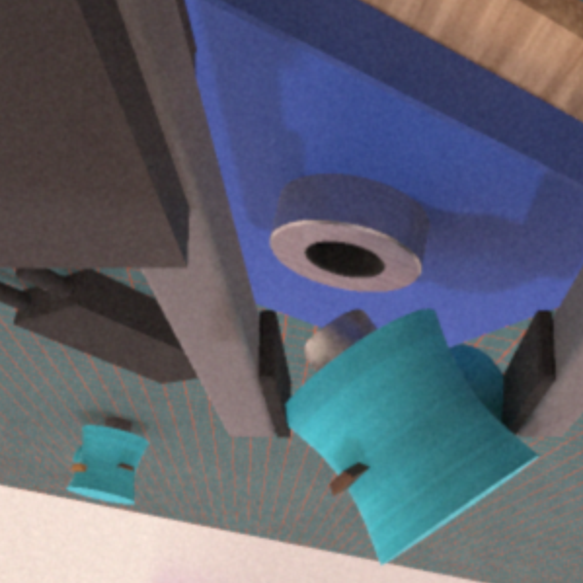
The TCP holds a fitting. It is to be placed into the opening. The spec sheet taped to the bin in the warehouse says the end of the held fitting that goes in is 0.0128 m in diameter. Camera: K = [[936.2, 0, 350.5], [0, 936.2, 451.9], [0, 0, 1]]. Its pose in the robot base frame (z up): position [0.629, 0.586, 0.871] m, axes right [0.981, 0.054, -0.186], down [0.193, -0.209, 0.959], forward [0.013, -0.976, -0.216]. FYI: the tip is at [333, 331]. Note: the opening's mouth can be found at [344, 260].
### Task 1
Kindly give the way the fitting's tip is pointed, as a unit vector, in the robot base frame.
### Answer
[-0.71, 0.00, -0.71]

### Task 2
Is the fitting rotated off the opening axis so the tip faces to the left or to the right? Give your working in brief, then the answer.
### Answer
Tip at [333, 331]
30 mm back along its center line: [434, 475]
If it were straight, that would be at [298, 501]
The difference has a component of 128.6 px to the right
At about 6.06 px/mm, that's 128.6 / 6.06 = 21.2 mm
Its rear end leans asin(21.2 / 30) = 45° that way, so its tip points to the left
Answer: Left

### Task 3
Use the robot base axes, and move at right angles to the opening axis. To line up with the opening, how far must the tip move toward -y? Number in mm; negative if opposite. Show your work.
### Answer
Move to the right ≈ -0.5 mm, along [1.00, -0.03, 0.00]
Move away from the viewer ≈ -2.2 mm, along [-0.03, -1.00, 0.00]
y: -0.5 × -0.03 + -2.2 × -1.0 = 2.2 mm
Answer: -2.2

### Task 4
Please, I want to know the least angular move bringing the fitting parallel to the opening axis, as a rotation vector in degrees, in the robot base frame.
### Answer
[0, -45, 0]

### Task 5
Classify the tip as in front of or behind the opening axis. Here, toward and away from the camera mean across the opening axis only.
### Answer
Behind

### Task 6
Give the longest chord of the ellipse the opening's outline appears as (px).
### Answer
76 px

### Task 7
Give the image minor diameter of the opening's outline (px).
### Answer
31 px

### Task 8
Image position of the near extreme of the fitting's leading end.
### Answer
[335, 318]

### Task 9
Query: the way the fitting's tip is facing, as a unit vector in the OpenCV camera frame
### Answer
[-0.56, -0.81, 0.14]

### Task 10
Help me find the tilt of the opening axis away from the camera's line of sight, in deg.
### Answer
66 degrees

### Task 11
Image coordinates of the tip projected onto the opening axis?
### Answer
[331, 326]

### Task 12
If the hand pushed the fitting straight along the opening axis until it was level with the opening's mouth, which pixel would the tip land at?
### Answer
[346, 266]
